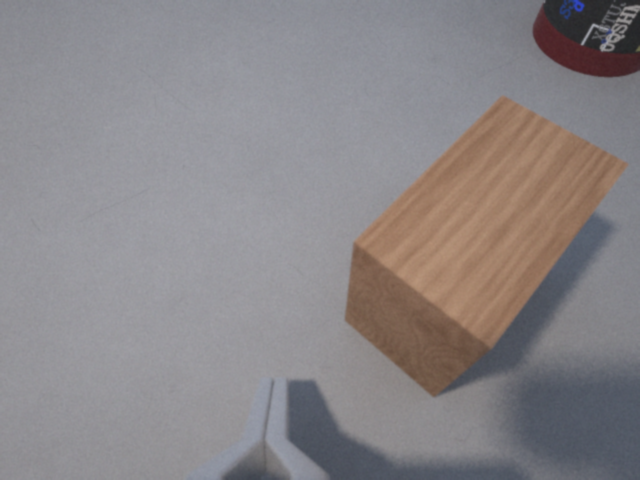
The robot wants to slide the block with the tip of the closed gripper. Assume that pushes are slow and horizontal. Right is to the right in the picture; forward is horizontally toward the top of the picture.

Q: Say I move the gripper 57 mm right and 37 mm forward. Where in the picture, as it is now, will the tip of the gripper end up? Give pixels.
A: (433, 289)

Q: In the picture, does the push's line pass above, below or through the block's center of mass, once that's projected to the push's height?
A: Through it

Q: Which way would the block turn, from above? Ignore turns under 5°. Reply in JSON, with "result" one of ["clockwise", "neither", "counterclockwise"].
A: {"result": "neither"}
